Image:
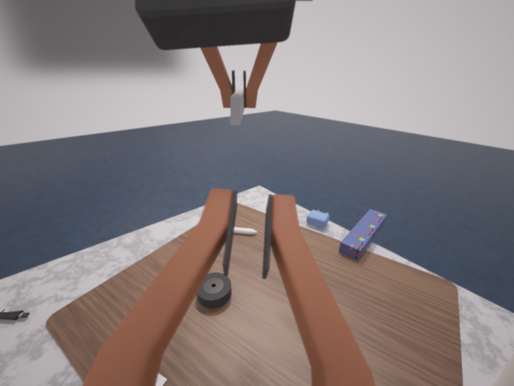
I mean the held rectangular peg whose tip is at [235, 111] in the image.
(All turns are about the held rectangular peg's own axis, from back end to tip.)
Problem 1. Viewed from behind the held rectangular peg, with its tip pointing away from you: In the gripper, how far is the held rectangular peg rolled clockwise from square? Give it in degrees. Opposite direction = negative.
-4
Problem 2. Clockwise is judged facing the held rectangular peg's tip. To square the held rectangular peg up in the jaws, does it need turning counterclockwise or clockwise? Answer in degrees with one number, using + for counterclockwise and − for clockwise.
4
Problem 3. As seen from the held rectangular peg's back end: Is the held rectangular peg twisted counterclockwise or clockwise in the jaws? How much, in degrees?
Counterclockwise, 4°
